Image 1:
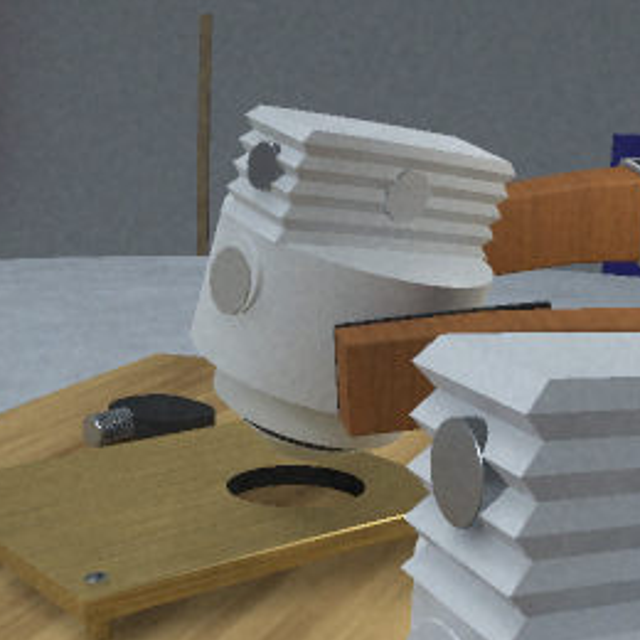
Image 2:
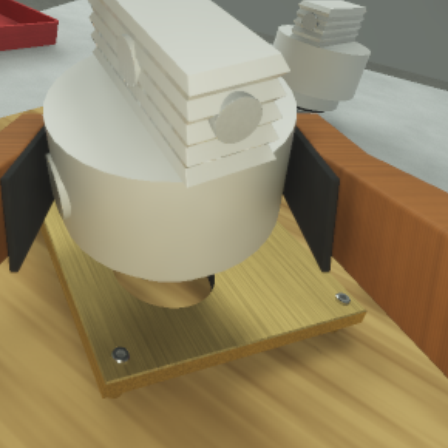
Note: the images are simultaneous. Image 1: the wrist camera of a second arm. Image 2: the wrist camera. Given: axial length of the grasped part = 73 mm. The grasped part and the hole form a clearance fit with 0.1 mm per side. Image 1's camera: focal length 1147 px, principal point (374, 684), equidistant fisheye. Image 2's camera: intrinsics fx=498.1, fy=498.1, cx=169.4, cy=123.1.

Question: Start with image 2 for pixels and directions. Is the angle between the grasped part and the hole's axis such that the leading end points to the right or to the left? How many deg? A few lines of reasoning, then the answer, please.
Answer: Leading end at (169, 243)
50 mm back along its center line: (169, 100)
If it were straight, that would be at (209, 85)
The difference has a component of 33.7 px to the left
At about 4.12 px/mm, that's 33.7 / 4.12 = 8.2 mm
Its rear end leans asin(8.2 / 50) = 9° that way, so its leading end points to the right
=> Right, 9°

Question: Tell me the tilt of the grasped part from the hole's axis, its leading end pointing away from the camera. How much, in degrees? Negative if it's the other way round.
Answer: 14

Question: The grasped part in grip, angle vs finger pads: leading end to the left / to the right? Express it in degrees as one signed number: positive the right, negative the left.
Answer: 0

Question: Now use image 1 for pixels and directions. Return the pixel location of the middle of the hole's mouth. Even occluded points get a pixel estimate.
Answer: (295, 485)

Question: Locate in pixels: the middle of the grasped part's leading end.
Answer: (296, 445)

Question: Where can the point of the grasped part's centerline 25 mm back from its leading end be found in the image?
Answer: (326, 344)

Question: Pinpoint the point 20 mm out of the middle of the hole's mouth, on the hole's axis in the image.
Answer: (297, 399)

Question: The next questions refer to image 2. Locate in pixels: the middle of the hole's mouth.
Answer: (163, 267)

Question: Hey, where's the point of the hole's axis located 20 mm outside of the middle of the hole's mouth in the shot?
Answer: (177, 213)

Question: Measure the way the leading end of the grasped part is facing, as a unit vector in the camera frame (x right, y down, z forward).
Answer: [0.00, 0.81, 0.59]

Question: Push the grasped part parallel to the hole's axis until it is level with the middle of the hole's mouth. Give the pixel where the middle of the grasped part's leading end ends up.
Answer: (163, 267)

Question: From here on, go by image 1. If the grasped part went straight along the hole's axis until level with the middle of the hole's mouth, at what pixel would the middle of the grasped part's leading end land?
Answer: (296, 485)

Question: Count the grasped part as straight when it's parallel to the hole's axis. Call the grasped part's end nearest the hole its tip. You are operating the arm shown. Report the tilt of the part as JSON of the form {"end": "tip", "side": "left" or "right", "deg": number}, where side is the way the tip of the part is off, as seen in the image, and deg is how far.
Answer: {"end": "tip", "side": "left", "deg": 14}

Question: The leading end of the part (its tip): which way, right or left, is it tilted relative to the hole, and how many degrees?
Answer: Left, 14°
